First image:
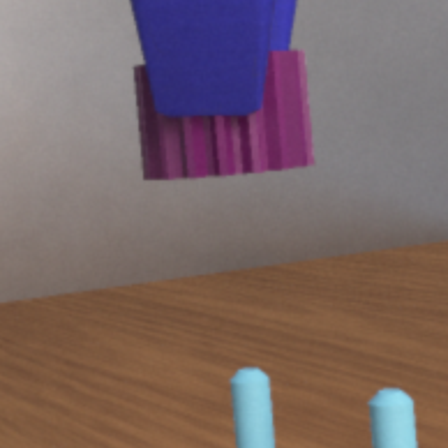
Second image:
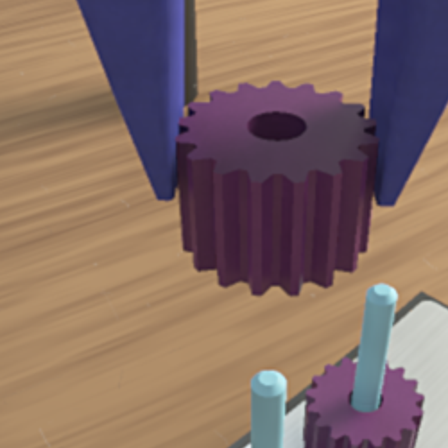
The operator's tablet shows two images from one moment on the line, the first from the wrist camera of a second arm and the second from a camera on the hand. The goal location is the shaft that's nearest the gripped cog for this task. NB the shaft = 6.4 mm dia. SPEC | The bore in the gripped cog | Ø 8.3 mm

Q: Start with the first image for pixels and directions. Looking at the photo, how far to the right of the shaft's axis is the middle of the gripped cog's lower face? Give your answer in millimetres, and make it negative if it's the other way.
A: 0

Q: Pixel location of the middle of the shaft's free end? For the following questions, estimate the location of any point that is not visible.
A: (248, 369)

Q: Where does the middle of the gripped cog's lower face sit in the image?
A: (228, 171)

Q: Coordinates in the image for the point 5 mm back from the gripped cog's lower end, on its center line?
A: (226, 141)

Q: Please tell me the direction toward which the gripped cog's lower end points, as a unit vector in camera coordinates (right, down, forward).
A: [0.09, 1.00, 0.03]

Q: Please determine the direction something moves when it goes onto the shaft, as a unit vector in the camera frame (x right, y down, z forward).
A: [0.09, 1.00, 0.03]

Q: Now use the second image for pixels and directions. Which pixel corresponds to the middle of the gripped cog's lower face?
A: (275, 234)

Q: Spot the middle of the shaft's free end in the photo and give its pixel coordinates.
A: (268, 378)

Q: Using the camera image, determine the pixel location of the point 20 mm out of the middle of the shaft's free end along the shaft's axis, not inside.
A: (270, 297)

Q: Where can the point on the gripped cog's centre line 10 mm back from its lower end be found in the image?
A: (276, 179)

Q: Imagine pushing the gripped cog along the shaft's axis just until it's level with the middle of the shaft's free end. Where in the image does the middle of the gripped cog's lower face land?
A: (271, 379)

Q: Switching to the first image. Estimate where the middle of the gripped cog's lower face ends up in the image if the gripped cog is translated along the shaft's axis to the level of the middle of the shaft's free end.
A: (247, 370)
